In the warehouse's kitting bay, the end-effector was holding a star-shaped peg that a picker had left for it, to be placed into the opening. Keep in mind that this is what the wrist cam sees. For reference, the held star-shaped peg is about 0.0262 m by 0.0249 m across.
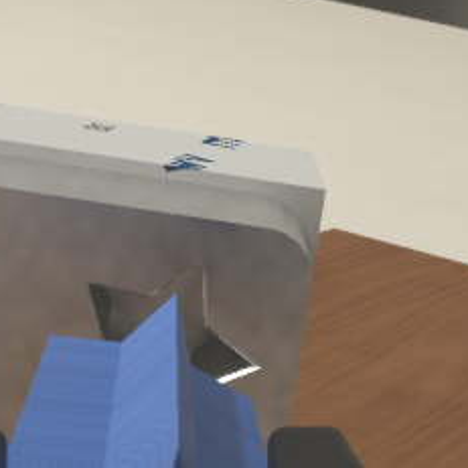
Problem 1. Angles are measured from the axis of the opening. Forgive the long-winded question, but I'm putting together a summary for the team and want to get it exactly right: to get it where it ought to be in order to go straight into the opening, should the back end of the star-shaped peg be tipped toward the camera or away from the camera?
Away

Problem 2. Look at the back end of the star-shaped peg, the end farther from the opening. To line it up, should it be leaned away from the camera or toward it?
Away

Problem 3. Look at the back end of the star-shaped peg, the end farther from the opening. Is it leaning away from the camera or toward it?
Toward it

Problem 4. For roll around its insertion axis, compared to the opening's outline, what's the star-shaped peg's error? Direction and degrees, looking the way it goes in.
Counterclockwise 8.8°

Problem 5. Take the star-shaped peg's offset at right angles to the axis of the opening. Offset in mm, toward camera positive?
7 mm

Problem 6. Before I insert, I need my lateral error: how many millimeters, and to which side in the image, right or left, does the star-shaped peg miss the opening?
1 mm, left

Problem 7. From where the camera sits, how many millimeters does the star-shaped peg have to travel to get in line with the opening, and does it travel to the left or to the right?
1 mm, to the right
